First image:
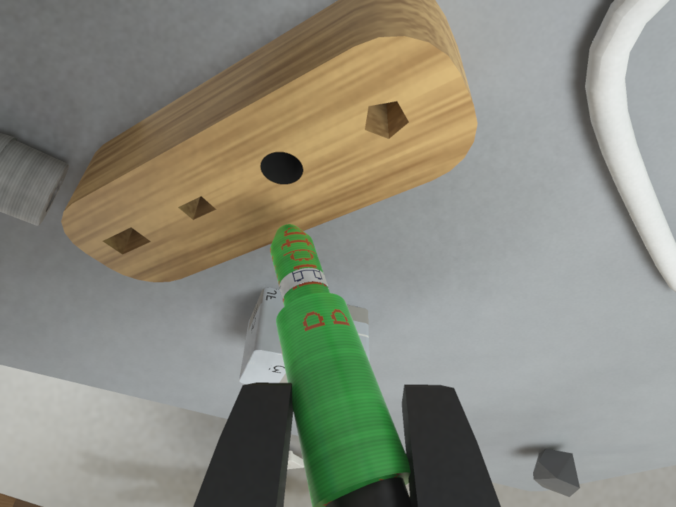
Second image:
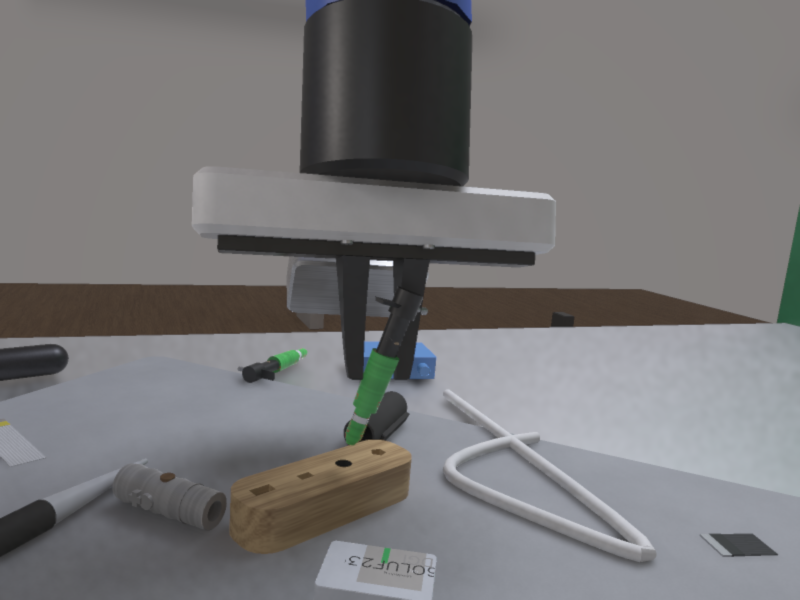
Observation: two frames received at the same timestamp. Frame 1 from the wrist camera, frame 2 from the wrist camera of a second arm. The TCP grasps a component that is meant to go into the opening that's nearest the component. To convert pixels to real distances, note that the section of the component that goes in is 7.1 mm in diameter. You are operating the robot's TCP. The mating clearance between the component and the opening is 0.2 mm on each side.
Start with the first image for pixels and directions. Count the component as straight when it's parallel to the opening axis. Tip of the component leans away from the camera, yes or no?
Yes
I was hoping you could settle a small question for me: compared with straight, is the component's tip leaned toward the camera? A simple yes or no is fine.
No
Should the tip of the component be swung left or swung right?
It should be swung right.
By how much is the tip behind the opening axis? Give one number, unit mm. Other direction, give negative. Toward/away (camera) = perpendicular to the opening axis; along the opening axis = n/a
3.8
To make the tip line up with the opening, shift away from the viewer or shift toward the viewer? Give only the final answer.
Toward
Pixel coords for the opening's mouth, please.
[281, 168]
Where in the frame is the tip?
[287, 232]
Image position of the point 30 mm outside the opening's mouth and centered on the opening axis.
[260, 317]
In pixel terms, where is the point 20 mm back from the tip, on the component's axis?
[317, 334]
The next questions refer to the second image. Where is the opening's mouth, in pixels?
[343, 463]
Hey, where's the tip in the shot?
[350, 443]
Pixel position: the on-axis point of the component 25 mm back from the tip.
[371, 389]
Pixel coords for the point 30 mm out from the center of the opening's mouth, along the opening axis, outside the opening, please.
[348, 397]
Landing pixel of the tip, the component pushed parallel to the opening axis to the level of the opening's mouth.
[348, 467]
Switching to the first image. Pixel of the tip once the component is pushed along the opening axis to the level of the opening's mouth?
[292, 186]
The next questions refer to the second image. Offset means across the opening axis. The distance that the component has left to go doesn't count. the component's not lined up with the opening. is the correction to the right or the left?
to the left
